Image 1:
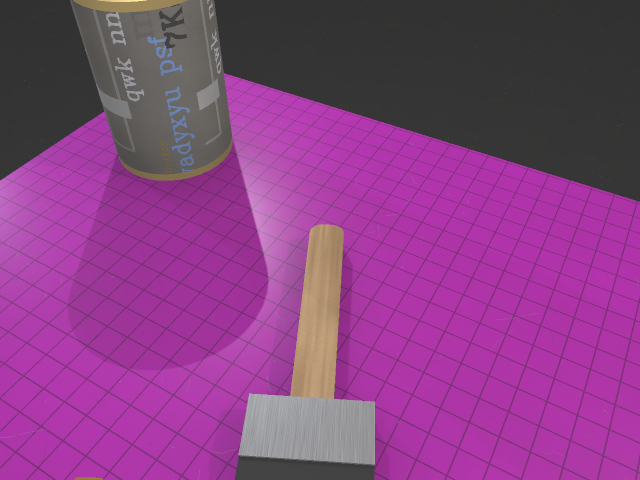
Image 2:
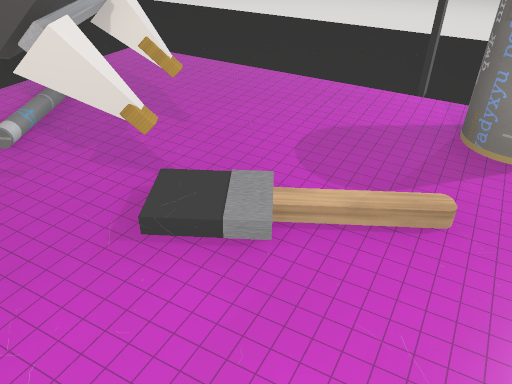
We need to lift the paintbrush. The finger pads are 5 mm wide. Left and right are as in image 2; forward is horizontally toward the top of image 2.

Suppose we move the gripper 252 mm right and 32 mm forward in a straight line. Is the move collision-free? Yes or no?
No
